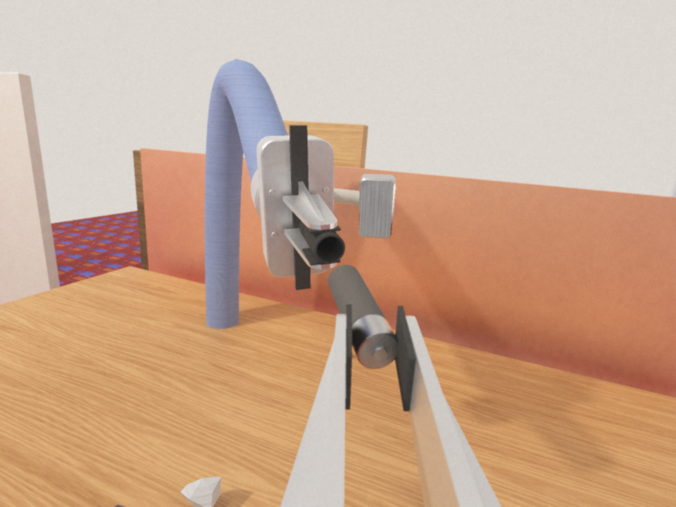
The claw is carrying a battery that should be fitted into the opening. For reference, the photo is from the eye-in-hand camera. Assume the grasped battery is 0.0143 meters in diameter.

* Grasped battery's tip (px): x=344, y=279
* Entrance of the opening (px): x=330, y=249
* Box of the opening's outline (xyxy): [316, 236, 343, 262]
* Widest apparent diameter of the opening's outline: 27 px
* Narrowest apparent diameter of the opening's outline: 25 px
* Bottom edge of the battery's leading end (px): x=343, y=293
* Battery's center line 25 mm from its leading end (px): x=358, y=309
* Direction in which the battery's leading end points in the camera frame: [-0.21, -0.40, 0.89]
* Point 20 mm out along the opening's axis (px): x=339, y=262
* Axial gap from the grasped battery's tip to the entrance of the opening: 61 mm
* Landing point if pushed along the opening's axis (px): x=313, y=235
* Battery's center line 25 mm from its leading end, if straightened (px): x=363, y=306
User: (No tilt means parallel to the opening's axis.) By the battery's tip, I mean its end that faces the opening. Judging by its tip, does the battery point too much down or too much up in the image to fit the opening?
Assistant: up
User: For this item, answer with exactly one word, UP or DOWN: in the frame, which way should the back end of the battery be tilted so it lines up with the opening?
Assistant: UP
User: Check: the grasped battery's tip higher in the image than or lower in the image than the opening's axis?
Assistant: Higher
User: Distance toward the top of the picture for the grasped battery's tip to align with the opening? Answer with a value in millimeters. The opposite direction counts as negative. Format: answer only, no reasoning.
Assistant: -10
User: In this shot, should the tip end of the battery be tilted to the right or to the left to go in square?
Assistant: It should be tilted to the left.
